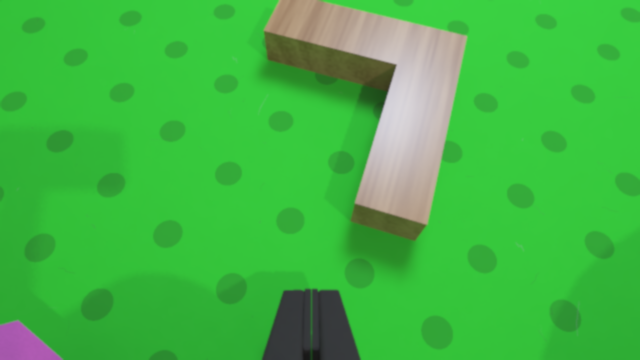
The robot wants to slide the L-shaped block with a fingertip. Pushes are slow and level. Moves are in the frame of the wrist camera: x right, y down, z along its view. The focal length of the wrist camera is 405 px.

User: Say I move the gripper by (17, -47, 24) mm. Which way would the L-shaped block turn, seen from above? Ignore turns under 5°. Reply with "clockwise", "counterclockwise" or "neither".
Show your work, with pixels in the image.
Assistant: The push goes from (311, 307) to (355, 166).
In the image, it goes mostly up.
The center of mass is at (380, 89). Projected to the push's height, it's at (382, 81).
The push's line passes through the center of mass.
Pushing up, through the center of mass, slides it with almost no turn.
Answer: neither
